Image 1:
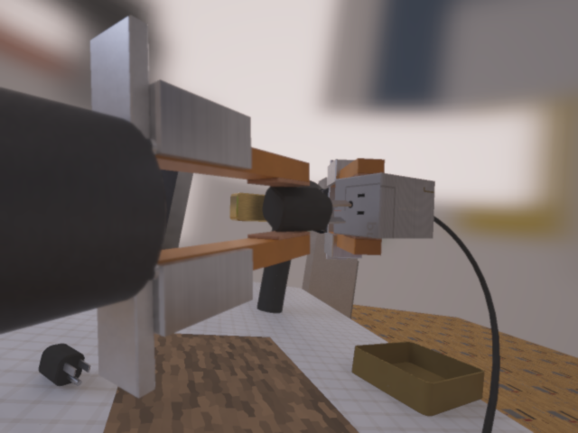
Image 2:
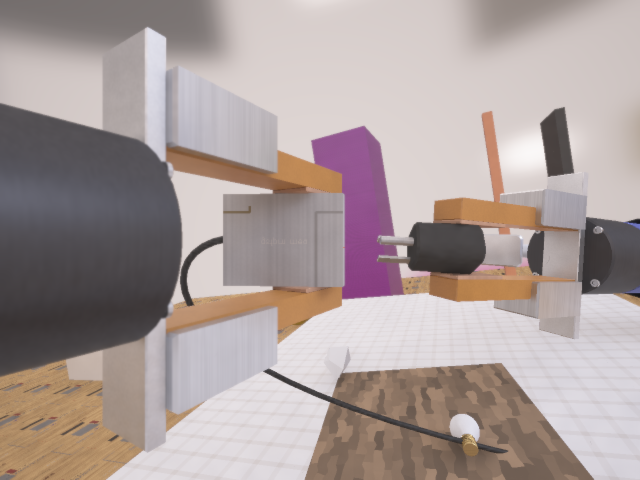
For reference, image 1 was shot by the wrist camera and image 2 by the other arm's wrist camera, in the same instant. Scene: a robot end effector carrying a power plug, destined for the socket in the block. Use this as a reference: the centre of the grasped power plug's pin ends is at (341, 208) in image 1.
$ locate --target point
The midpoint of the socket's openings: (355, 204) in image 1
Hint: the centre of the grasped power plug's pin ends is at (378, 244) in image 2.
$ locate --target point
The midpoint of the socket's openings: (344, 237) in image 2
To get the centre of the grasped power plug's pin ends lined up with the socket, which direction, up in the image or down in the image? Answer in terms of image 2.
Up
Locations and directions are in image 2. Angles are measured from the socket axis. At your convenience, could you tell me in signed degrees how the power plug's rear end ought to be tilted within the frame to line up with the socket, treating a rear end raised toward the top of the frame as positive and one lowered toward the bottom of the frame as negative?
+3°
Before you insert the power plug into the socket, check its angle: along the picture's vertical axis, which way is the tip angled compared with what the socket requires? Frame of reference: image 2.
Up
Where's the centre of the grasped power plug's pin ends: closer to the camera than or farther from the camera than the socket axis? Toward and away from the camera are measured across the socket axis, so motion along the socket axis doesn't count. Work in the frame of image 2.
Farther
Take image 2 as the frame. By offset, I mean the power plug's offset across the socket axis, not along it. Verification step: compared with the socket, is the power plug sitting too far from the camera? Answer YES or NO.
YES
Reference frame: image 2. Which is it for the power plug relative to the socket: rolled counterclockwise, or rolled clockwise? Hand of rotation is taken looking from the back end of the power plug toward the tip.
Clockwise
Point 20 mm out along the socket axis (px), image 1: (334, 202)
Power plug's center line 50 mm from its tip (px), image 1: (277, 208)
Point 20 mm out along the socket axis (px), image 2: (380, 237)
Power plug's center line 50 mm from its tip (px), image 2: (468, 249)
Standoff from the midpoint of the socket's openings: 19.6 mm
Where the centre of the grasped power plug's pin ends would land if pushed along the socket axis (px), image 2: (344, 244)
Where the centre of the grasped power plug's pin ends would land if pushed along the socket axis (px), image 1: (362, 209)
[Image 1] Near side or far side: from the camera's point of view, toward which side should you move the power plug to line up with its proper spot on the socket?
Far side
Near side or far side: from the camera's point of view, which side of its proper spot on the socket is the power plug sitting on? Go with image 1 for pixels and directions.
Near side
